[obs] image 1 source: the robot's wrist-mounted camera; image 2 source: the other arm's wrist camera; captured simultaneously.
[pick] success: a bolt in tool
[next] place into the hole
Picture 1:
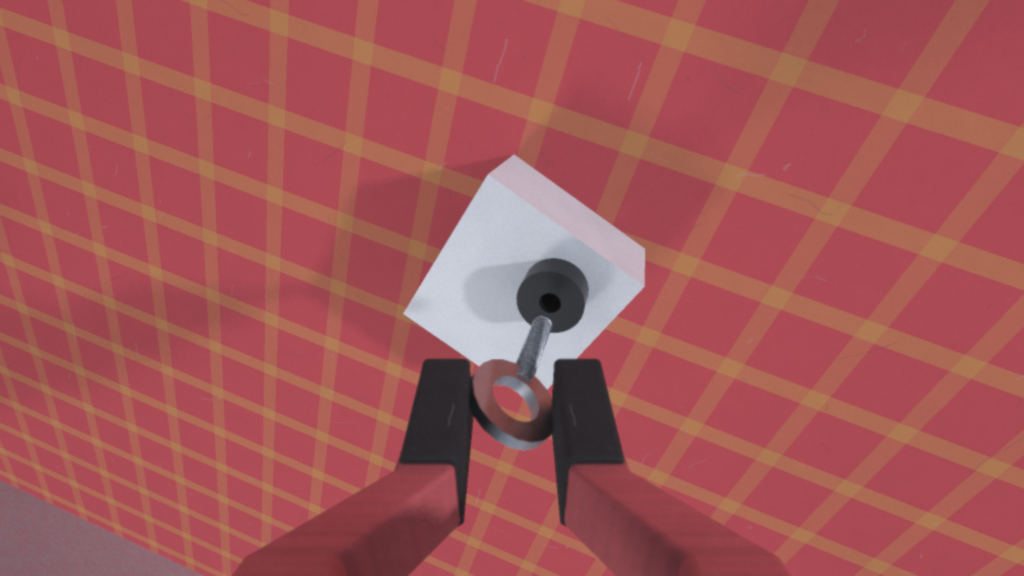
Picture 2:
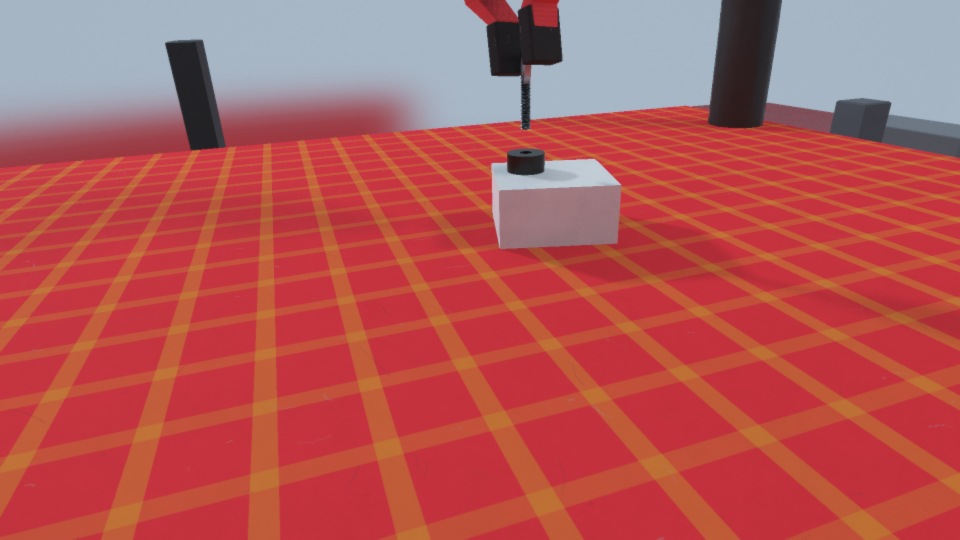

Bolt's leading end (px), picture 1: [542, 324]
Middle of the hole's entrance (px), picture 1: [549, 303]
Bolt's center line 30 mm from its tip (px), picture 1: [513, 400]
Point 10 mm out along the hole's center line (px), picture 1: [542, 321]
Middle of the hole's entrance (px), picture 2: [525, 152]
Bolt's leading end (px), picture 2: [525, 129]
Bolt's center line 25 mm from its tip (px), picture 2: [525, 75]
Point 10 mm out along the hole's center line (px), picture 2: [525, 132]
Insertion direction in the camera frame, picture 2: [0.03, 0.91, 0.41]
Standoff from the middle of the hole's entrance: 12 mm
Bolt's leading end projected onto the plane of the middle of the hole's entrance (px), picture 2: [525, 152]
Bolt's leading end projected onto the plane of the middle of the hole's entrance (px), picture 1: [550, 303]
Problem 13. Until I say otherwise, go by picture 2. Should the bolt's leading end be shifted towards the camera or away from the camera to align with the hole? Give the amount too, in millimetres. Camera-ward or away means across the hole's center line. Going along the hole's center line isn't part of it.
0 mm
